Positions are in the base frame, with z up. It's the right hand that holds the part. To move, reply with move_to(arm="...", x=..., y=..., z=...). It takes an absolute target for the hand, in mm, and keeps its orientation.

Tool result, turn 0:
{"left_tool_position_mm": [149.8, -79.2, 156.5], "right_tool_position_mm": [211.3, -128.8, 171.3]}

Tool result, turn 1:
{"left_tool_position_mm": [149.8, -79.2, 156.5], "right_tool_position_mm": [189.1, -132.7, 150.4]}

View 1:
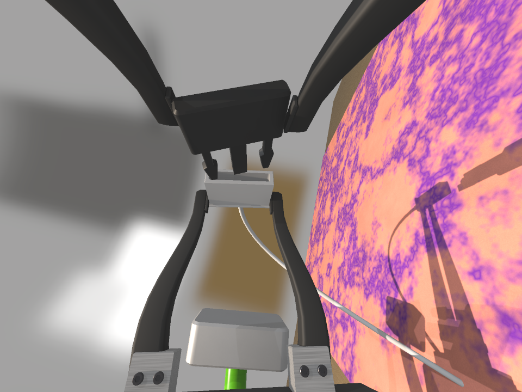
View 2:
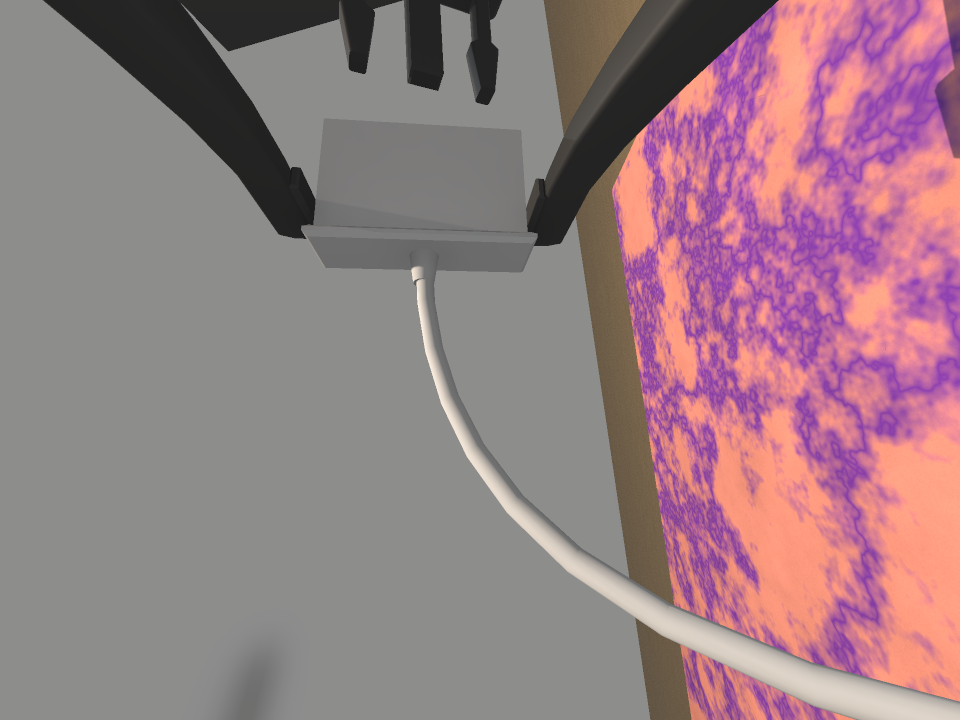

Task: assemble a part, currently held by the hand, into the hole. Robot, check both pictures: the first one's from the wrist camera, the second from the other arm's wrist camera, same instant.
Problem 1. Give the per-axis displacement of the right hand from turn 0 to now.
[-22.2, -3.9, -20.9]
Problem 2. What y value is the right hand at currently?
-132.7 mm
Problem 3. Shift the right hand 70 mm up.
move_to(arm="right", x=189.1, y=-132.7, z=220.4)
